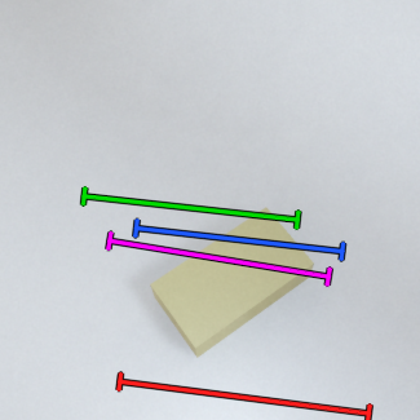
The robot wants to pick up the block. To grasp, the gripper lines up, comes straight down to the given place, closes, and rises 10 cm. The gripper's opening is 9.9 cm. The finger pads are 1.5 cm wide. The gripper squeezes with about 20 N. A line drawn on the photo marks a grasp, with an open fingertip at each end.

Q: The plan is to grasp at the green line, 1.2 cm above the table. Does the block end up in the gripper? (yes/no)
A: no
